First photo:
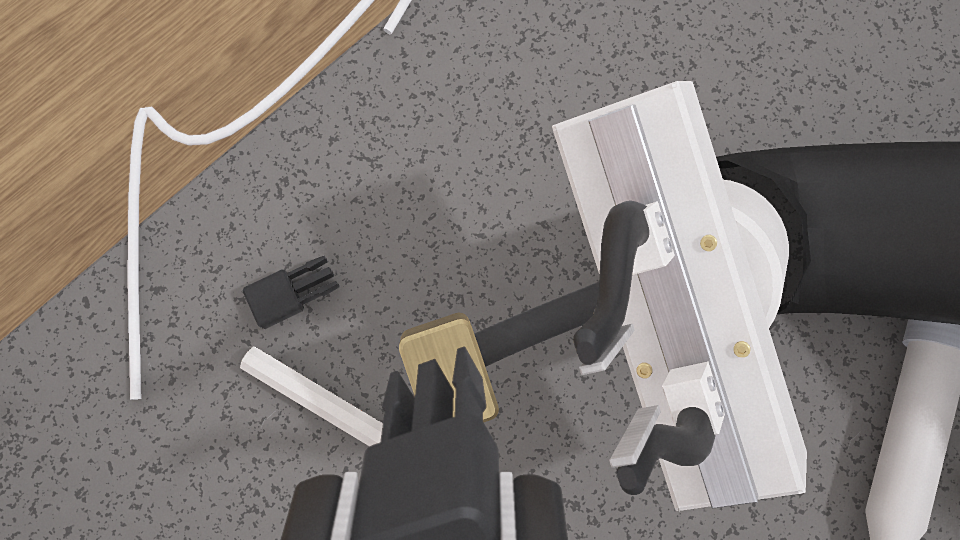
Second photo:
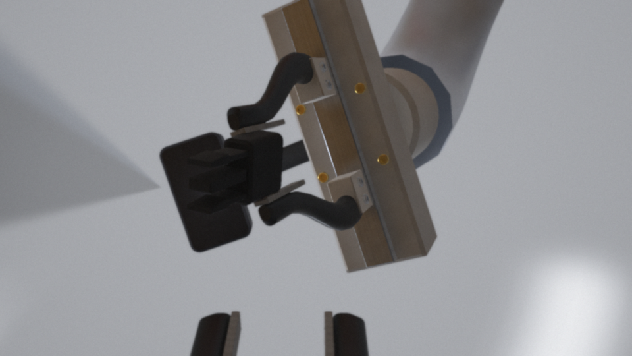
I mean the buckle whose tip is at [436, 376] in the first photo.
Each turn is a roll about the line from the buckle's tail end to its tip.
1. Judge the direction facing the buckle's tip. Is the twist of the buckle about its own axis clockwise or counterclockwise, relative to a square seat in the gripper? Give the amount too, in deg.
24° clockwise
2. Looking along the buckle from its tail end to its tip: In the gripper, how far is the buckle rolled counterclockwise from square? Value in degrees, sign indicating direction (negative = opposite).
24
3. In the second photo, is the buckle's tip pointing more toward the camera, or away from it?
toward
